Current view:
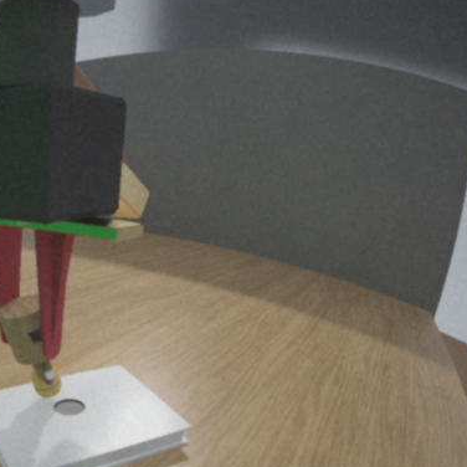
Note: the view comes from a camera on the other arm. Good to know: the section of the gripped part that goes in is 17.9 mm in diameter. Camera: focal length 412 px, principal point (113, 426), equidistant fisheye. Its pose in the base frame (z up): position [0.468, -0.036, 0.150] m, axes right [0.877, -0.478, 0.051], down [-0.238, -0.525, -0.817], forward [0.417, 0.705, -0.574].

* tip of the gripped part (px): (49, 390)
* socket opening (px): (69, 406)
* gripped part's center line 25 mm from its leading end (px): (39, 358)
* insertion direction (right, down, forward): [-0.05, 0.82, 0.57]
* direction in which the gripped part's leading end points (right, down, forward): [0.16, 0.74, 0.65]
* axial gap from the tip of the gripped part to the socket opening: 5 mm
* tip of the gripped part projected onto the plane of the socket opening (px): (50, 398)
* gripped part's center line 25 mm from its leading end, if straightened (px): (48, 355)
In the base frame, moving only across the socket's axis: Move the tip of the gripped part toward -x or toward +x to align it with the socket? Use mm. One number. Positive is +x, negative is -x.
7
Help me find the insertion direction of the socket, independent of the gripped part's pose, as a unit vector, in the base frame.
[0.00, 0.00, -1.00]
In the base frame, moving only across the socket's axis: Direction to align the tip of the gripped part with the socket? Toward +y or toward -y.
-y
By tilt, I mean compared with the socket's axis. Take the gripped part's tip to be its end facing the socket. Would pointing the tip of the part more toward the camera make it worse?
No
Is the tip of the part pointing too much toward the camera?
No
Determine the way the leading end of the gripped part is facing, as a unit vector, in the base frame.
[0.24, -0.01, -0.97]
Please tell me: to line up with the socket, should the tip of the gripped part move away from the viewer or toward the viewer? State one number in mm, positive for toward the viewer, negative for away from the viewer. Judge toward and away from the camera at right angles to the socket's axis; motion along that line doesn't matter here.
11
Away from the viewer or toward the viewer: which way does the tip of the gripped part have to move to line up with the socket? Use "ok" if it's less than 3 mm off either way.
toward
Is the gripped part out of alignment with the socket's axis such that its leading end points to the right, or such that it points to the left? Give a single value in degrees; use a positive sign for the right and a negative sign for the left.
13
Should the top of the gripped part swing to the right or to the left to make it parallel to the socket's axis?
right
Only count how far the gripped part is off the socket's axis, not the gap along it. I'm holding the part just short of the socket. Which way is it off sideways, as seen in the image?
Left.
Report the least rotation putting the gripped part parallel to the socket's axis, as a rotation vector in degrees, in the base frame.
[0, 14, 0]
